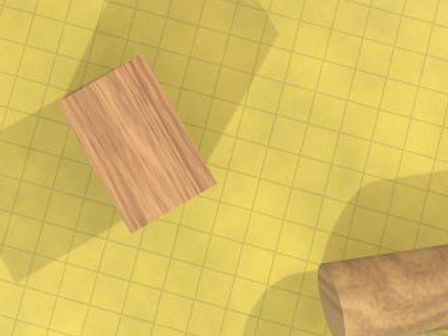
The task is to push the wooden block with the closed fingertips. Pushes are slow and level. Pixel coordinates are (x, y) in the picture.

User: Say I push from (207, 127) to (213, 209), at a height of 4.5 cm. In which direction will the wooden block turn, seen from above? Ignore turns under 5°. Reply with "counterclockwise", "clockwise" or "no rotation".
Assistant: clockwise

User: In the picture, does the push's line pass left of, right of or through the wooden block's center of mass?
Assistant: Right of it

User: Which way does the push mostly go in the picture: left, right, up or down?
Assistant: down
